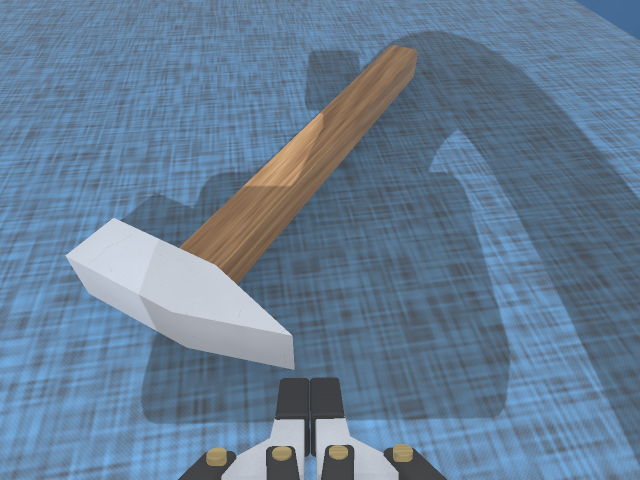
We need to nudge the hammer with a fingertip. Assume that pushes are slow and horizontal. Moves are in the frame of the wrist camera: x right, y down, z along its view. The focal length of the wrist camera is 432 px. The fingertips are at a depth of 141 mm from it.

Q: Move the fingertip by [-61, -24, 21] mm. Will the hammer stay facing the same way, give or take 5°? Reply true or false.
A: true

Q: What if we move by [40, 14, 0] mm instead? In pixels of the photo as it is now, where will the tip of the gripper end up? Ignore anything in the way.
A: [433, 440]

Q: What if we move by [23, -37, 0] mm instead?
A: [379, 281]
